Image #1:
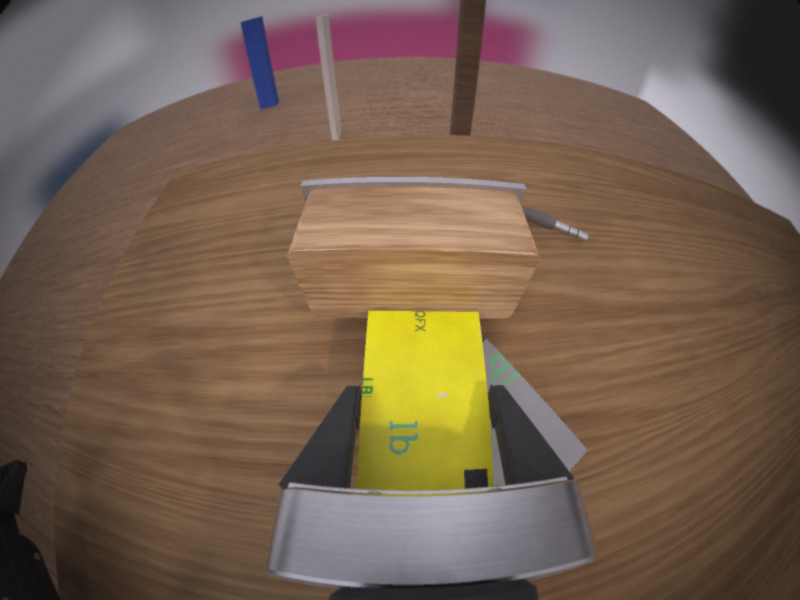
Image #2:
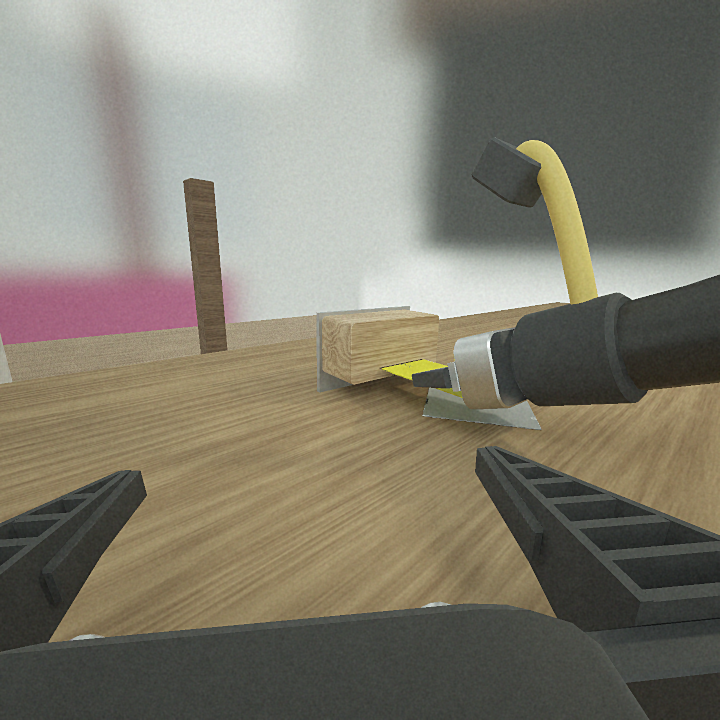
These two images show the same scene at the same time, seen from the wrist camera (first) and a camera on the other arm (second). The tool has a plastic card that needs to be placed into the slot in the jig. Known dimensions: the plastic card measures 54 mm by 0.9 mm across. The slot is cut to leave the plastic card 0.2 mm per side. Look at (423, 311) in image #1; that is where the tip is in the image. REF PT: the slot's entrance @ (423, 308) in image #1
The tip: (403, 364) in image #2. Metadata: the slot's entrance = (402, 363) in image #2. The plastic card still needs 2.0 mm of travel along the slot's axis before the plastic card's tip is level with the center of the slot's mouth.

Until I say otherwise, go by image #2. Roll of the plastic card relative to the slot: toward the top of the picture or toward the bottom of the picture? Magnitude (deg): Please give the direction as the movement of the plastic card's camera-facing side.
0°
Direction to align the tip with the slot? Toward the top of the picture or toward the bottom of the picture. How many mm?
0.0 mm
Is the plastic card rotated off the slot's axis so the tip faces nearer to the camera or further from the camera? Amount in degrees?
0°
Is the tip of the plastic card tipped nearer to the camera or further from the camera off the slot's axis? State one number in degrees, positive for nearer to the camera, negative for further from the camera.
0
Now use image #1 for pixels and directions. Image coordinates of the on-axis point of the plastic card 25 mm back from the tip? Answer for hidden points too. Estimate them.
(425, 358)
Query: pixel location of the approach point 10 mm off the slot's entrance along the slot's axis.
(424, 325)
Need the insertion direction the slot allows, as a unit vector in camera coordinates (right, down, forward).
[0.01, -0.85, 0.53]
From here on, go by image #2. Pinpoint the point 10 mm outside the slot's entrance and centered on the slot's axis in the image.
(410, 366)
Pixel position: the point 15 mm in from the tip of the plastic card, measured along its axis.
(415, 368)
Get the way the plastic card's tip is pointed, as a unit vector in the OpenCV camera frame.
[-0.64, -0.23, 0.74]
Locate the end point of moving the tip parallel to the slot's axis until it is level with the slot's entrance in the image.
(402, 363)
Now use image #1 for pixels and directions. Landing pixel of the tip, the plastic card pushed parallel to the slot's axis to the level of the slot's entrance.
(423, 308)
